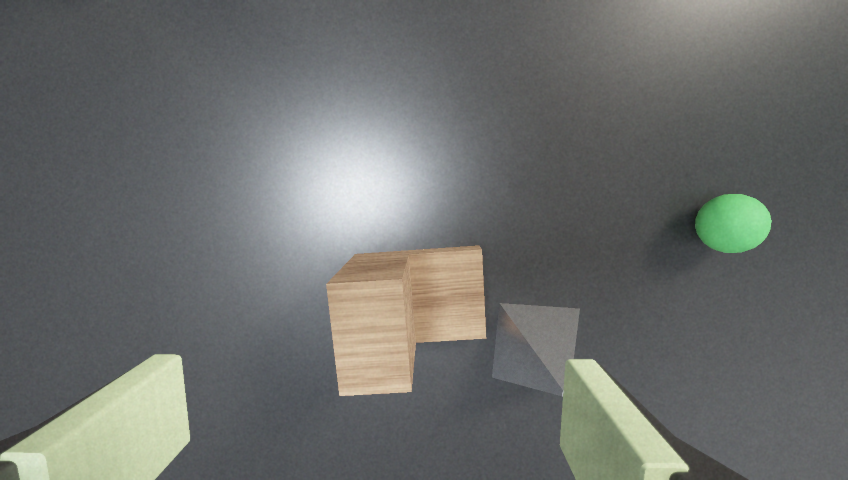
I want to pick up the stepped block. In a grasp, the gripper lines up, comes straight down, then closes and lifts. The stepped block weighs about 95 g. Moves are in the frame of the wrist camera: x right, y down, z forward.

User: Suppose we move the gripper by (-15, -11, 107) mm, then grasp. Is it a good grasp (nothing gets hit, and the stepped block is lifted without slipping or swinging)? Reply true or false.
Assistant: true

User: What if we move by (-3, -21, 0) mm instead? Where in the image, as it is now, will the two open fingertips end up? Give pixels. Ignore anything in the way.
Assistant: (175, 320) and (549, 324)

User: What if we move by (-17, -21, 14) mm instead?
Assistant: (158, 309) and (486, 312)
